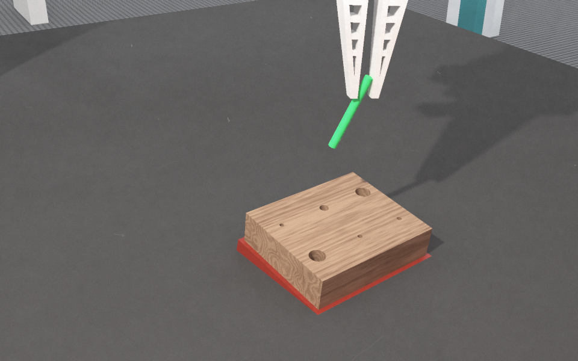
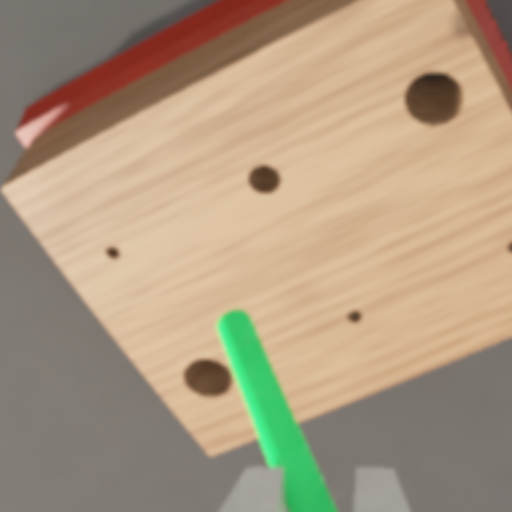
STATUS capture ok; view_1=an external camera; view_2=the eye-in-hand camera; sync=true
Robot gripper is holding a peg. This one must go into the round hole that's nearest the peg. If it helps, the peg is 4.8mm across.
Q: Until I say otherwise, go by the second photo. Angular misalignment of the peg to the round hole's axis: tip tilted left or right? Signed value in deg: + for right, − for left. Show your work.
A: Tip at [234, 324]
30 mm back along its center line: [296, 474]
If it were straight, that would be at [203, 484]
The difference has a component of 89.7 px right
At about 9.16 px/mm, that's 89.7 / 9.16 = 9.8 mm
Its tail end leans asin(9.8 / 30) = 19° that way, so its tip points left
=> -19

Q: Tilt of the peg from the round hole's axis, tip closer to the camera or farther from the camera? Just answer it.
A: farther

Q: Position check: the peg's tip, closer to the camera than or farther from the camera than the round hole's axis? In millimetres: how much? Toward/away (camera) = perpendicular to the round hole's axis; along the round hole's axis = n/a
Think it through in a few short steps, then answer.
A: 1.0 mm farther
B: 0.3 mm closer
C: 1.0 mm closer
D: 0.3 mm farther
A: The second photo: tip at [234, 324], round hole at [264, 179]
The first photo: tip at [332, 146], round hole at [324, 207]
Let g be the gap along the axis, d the offset away from the second photo's camera, and s the offset to the right in the second photo
s ≈ -0.2 mm
In the second photo it looks 19.4 mm out along the axis: 0.48 g + 0.88 d = 19.4
In the first photo it looks 34.7 mm out along the axis: 0.81 g - 0.58 d + 0.04 s = 34.7
Solving: g = 42.2 mm, d = -1.0 mm
=> C
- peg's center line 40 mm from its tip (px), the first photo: [365, 84]
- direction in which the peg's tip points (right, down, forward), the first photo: [-0.41, 0.79, 0.46]
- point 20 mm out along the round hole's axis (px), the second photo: [251, 243]
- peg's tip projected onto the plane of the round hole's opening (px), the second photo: [264, 174]
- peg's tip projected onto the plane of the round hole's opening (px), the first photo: [323, 206]
